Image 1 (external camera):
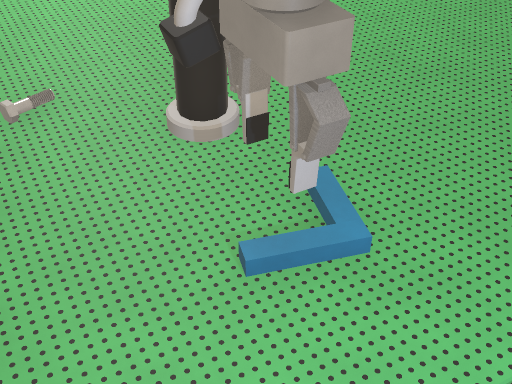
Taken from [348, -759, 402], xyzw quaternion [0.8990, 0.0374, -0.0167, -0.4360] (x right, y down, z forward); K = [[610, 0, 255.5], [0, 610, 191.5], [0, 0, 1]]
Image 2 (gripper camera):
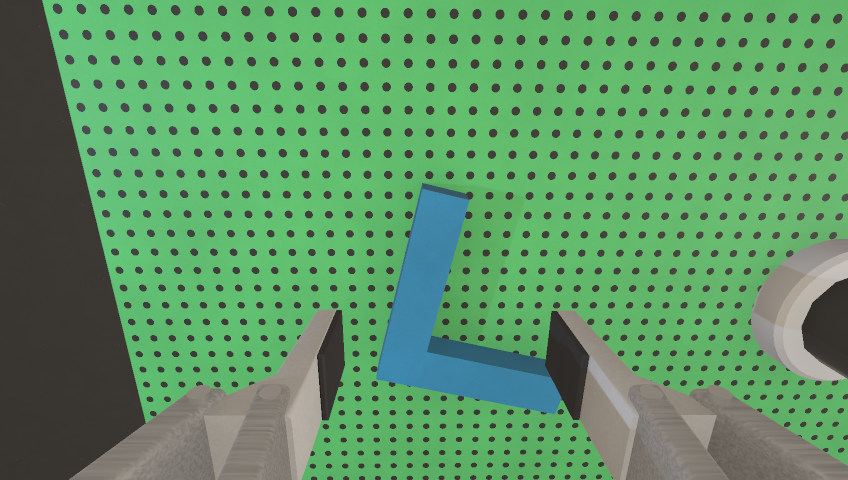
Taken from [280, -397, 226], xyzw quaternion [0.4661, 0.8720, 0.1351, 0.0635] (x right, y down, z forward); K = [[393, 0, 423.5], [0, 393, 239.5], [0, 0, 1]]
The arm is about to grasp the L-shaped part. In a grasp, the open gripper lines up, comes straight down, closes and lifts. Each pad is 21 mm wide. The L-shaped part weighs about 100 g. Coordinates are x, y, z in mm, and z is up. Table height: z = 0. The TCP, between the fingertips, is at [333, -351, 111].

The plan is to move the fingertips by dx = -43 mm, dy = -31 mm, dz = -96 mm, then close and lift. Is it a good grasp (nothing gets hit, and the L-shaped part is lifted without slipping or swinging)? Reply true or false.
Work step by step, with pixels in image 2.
Open fingertips: [367, 152] and [496, 153]
Their height above the table: 15 mm
Way in: clear.
Between the pads: nothing. They close 8 mm to the side of it.
Answer: false
